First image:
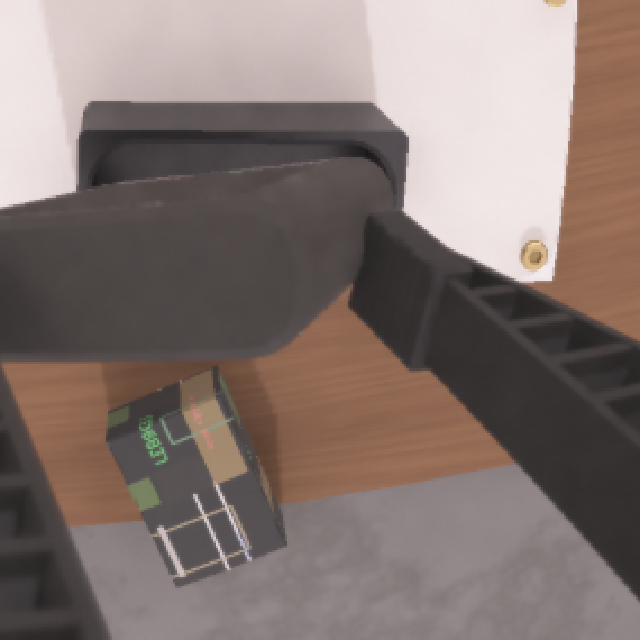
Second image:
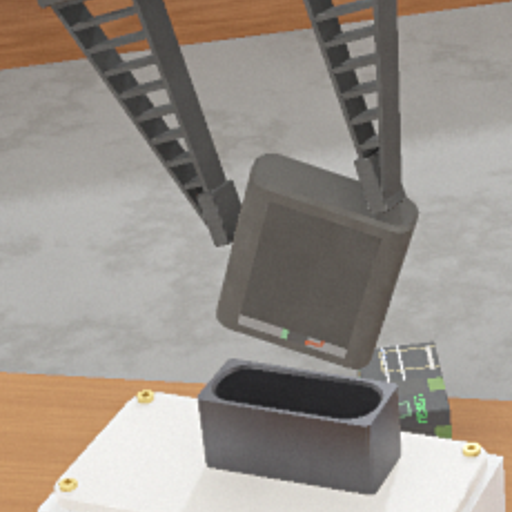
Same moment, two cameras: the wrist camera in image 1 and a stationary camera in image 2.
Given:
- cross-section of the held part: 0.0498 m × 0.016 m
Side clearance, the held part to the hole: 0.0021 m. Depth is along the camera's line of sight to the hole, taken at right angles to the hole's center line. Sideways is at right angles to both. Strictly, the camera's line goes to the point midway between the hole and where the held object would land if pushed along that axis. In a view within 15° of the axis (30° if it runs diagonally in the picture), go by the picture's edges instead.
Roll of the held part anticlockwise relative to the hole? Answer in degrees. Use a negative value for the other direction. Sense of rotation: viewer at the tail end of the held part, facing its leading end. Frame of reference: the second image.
9.7
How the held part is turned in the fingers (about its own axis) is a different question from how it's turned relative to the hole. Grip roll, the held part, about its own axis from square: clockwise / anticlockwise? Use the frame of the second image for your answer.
anticlockwise
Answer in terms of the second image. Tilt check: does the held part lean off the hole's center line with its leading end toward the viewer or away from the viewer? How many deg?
away, 18.1 degrees
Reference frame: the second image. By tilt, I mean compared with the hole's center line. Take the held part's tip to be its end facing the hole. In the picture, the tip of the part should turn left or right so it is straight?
right
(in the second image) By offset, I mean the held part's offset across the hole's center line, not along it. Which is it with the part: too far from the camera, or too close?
Too close to the camera, 4.8 mm.
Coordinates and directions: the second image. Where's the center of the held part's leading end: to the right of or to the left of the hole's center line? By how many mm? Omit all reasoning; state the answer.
right, 1.1 mm
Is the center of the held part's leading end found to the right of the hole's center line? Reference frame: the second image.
yes
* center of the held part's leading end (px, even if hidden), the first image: (238, 221)
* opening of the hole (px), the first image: (242, 202)
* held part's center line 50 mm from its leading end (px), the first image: (119, 271)
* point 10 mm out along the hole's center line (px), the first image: (248, 219)
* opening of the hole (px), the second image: (297, 391)
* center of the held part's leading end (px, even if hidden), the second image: (294, 333)
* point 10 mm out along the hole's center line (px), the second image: (294, 364)
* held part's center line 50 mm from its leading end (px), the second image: (327, 220)
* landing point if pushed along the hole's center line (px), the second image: (301, 399)
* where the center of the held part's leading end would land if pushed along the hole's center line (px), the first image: (226, 181)
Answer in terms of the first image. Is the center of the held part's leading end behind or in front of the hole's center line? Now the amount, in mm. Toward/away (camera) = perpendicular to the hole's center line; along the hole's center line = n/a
in front, 4.6 mm
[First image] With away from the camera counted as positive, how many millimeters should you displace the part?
4.6 mm
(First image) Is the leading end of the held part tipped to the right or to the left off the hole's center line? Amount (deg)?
right, 16.7 degrees
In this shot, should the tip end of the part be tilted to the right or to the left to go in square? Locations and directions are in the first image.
It should be tilted to the left.
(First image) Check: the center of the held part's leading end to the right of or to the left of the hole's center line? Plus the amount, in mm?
left, 1.6 mm
